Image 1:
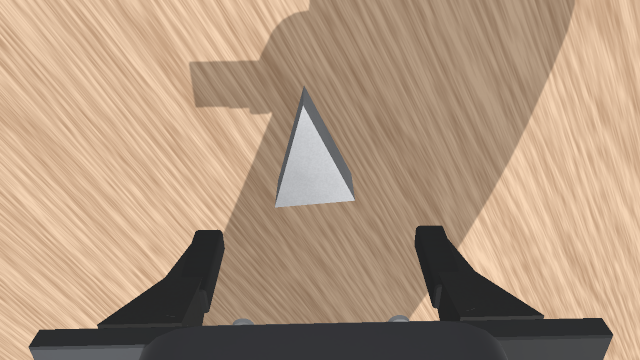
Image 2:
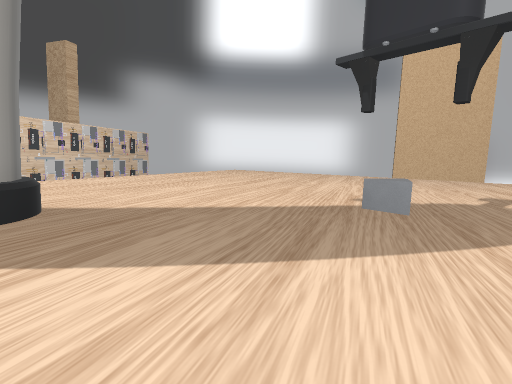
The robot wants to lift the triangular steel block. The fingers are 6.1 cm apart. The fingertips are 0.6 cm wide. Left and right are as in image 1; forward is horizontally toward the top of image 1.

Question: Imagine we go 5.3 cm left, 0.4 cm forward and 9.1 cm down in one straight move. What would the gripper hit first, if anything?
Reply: The triangular steel block
